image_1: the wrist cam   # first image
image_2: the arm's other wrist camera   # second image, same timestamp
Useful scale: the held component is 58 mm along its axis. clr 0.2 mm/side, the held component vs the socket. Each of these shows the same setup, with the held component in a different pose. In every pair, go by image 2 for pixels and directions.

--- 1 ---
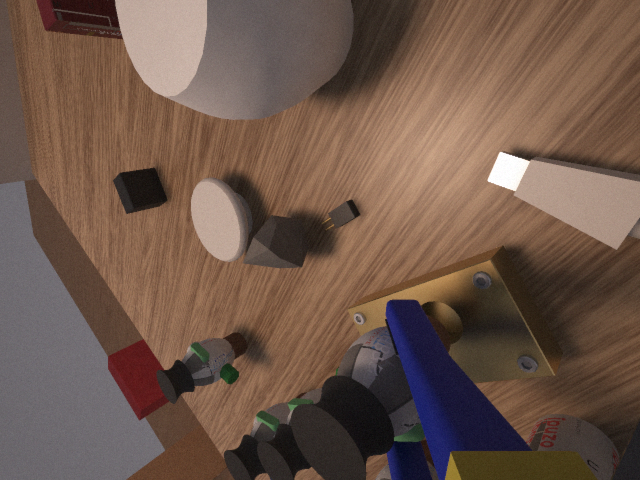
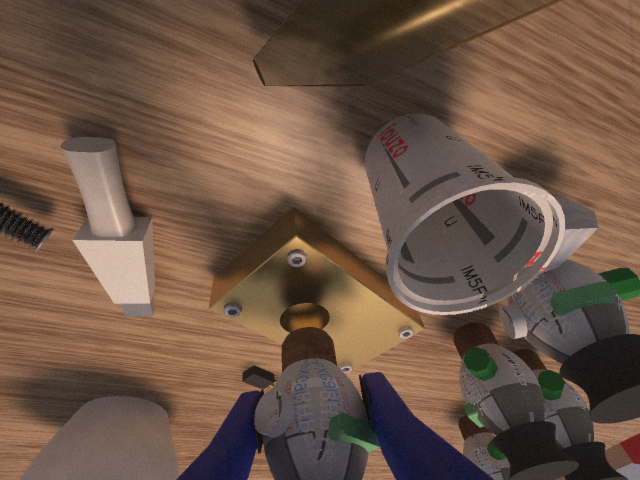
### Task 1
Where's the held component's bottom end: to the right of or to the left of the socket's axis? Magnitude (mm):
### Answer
0 mm

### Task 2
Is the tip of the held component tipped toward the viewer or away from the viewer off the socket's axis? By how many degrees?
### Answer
0°

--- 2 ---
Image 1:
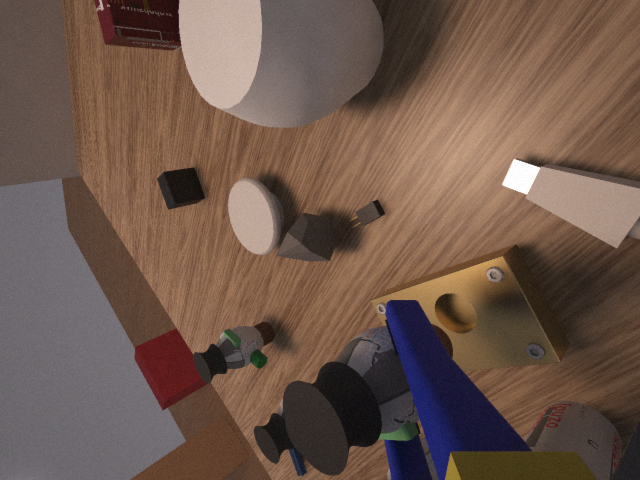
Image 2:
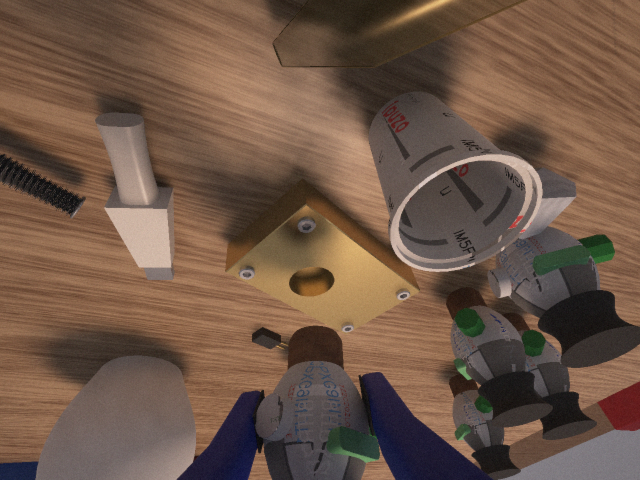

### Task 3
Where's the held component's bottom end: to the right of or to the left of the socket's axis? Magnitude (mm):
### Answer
left, 1 mm

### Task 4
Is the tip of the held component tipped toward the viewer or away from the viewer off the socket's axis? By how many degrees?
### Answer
toward, 3°

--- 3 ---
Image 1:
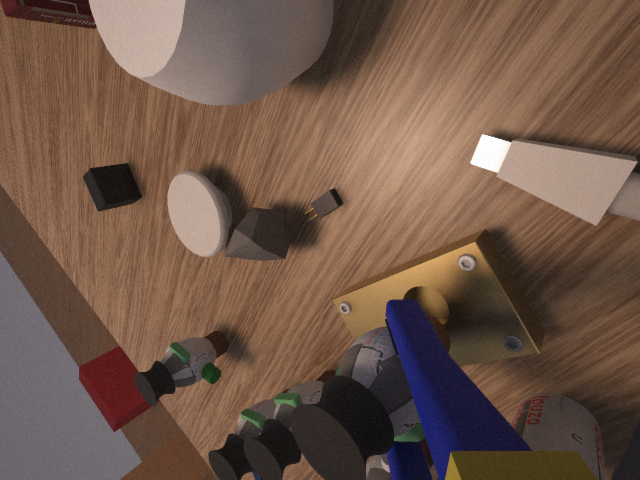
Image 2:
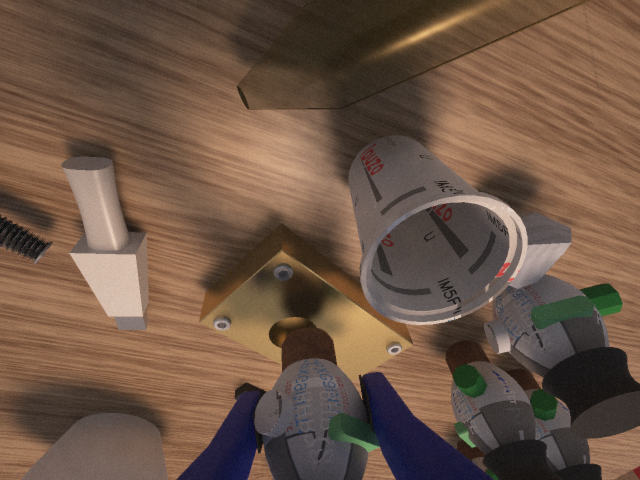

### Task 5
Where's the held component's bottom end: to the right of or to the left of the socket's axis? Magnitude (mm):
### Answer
right, 4 mm

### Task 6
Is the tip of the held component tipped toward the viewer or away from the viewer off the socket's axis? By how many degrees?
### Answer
toward, 4°
